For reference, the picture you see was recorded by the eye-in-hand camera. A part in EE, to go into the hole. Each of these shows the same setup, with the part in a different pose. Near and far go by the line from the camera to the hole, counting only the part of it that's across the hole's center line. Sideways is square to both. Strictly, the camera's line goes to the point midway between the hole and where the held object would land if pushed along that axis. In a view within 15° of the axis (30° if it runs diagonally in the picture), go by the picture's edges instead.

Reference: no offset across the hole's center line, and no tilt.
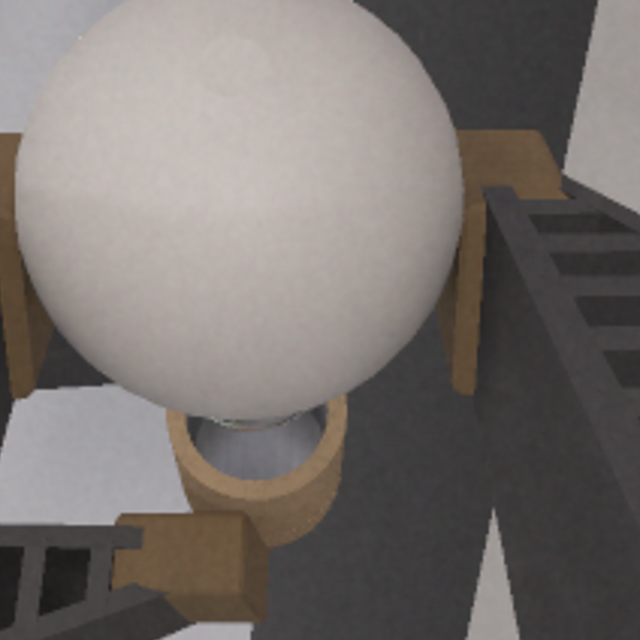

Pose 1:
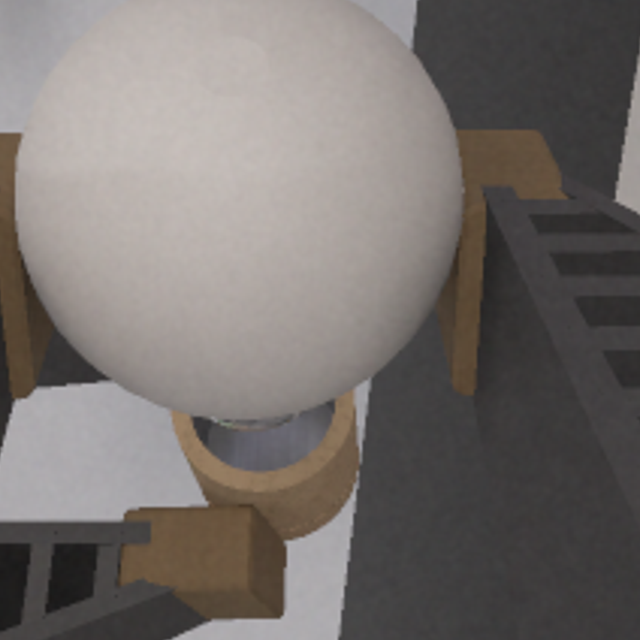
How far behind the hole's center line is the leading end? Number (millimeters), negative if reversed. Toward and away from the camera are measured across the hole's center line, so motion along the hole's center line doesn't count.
0.2
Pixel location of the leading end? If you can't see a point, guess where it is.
(253, 363)
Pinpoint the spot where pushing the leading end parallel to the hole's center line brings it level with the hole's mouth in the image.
(262, 397)

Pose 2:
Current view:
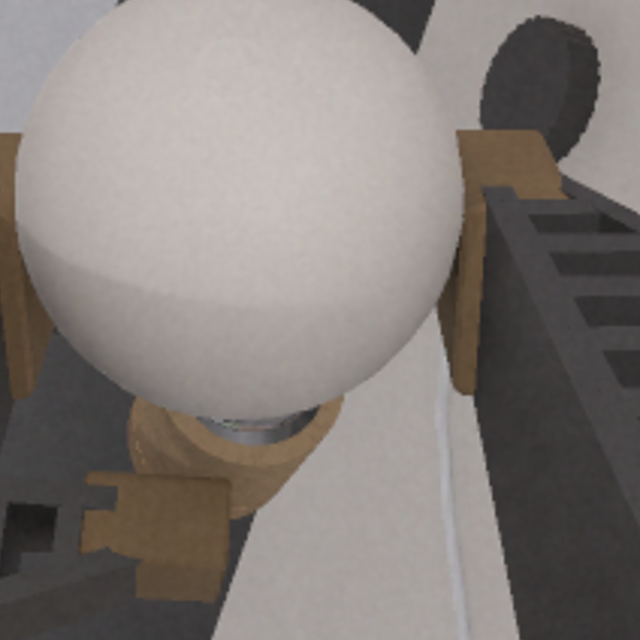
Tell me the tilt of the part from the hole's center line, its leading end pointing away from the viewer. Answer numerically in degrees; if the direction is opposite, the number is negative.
6.9
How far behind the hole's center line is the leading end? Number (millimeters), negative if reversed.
-0.2
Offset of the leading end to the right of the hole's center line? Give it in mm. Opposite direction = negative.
-0.3
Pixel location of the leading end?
(253, 363)
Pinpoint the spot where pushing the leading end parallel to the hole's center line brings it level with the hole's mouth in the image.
(249, 369)
